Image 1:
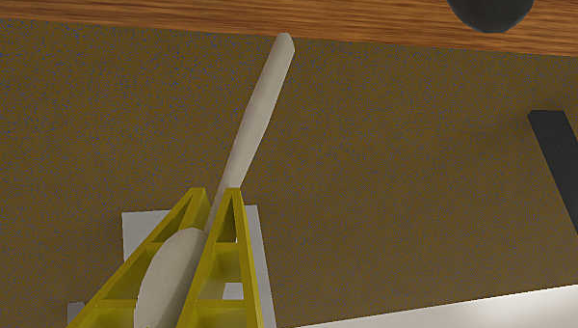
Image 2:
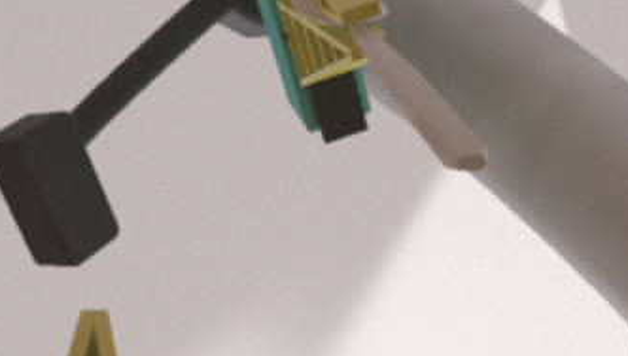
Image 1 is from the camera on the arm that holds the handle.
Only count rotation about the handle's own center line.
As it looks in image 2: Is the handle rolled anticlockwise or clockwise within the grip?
clockwise
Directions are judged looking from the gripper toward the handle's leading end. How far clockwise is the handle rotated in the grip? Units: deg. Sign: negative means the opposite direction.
-17
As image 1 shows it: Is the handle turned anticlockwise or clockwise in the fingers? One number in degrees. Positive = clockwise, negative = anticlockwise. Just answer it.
-17
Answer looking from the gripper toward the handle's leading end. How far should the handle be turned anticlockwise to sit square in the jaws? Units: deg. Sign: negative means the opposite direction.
-17
